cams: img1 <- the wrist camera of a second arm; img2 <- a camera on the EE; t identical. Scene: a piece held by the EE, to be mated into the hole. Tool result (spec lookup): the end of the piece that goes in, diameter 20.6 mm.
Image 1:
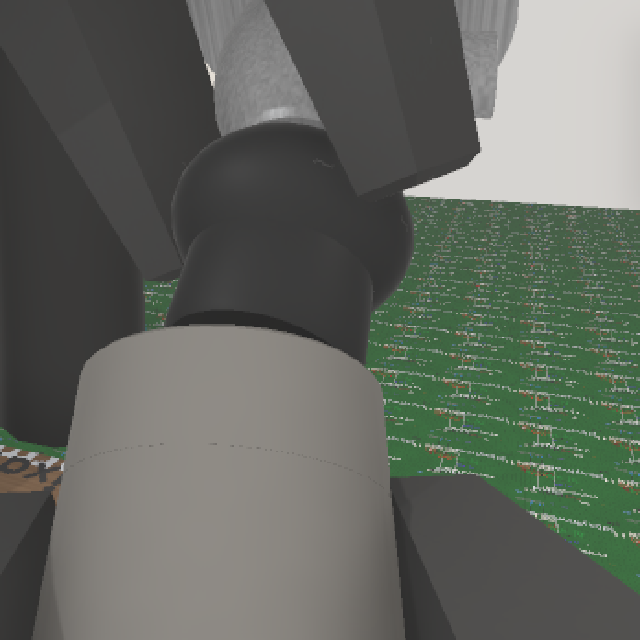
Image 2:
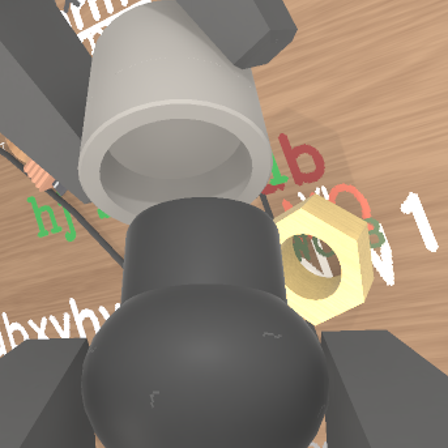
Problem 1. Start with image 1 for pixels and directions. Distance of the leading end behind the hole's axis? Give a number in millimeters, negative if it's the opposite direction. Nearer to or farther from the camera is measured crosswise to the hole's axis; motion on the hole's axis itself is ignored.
6.3
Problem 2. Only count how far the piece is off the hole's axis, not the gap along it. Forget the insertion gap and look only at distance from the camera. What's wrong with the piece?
Too far from the camera.
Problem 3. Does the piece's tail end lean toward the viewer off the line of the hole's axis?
No
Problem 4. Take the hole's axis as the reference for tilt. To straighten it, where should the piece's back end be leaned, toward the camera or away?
It should be leaned toward the camera.
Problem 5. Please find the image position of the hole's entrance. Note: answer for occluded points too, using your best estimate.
[229, 390]
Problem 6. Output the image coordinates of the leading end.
[258, 366]
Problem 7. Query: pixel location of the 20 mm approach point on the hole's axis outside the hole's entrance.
[238, 204]
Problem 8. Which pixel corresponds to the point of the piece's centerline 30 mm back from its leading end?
[306, 152]
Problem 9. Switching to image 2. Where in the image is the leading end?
[202, 230]
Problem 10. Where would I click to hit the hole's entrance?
[176, 174]
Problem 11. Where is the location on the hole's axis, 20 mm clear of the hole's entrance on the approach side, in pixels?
[185, 319]
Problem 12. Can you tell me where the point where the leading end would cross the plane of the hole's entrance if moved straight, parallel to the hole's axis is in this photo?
[199, 200]
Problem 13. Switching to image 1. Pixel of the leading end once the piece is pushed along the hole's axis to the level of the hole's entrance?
[257, 418]
